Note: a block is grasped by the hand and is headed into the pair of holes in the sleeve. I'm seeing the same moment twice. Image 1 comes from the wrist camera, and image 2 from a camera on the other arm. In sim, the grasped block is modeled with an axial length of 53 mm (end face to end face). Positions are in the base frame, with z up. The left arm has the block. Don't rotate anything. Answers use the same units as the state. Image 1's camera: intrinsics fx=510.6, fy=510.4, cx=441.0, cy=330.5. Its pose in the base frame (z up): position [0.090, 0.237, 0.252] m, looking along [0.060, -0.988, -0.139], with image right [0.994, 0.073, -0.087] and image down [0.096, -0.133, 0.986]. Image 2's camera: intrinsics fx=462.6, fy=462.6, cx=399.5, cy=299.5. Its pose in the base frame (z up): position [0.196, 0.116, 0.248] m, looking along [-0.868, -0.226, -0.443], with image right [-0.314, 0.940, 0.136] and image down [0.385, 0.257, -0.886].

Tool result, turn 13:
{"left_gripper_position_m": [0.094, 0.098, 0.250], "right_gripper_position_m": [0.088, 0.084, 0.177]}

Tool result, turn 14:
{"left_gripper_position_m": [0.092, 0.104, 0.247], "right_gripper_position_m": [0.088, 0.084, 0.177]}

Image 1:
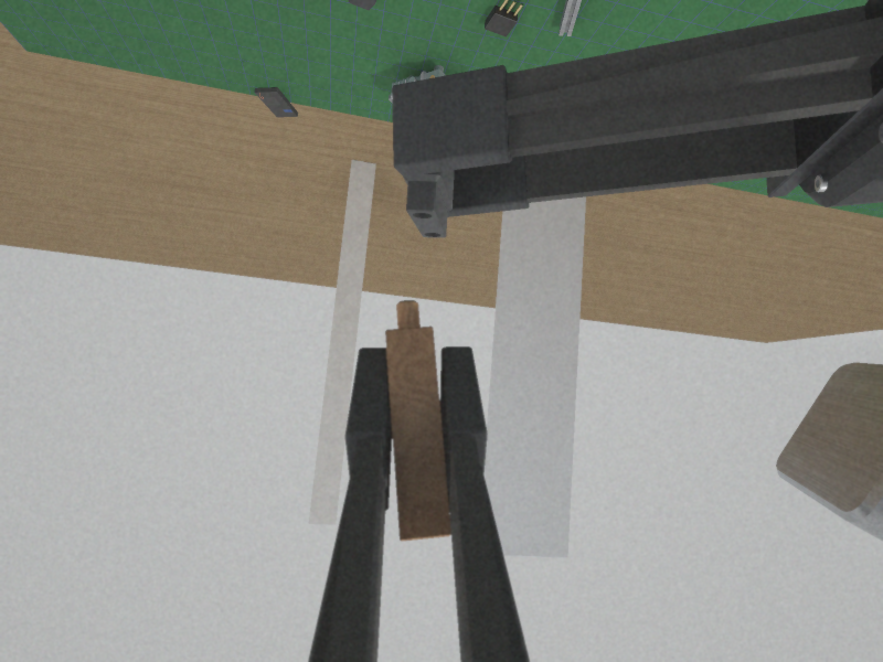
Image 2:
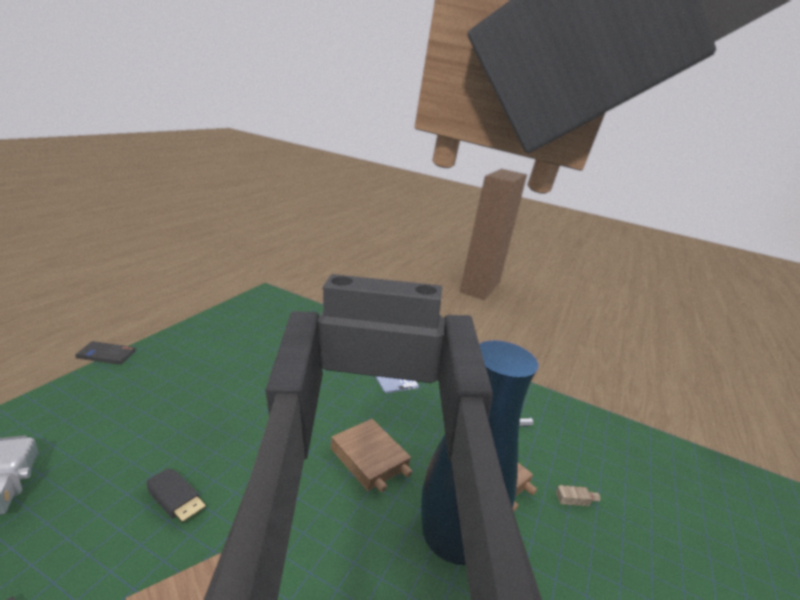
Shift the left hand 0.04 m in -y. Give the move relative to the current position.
[0.000, -0.040, 0.000]
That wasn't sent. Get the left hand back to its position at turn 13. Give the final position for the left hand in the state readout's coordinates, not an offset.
[0.094, 0.098, 0.250]
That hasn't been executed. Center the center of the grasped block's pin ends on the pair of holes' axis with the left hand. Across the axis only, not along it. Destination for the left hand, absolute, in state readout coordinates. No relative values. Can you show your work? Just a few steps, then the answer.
Now at [0.092, 0.104, 0.247]
Move by [0.004, -0.023, -0.002]
x: 0.092 + 0.004 = 0.096
y: 0.104 - 0.023 = 0.081
z: 0.247 - 0.002 = 0.245
Final answer: [0.096, 0.081, 0.245]
